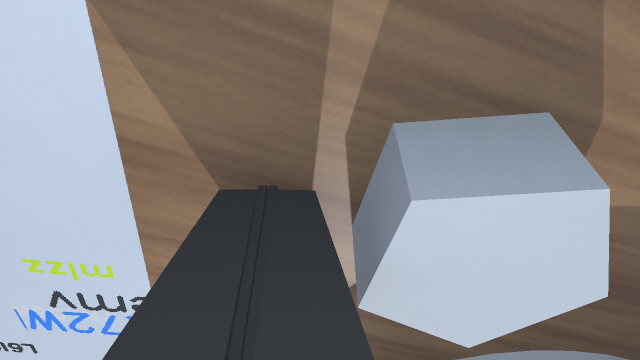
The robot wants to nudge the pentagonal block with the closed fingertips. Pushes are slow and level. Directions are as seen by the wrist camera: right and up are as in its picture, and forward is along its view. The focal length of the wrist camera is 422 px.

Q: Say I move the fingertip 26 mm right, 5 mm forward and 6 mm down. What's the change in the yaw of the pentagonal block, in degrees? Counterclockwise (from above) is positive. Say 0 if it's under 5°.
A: 22

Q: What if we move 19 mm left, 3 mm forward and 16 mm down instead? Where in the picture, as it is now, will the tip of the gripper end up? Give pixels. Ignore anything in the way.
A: (184, 284)
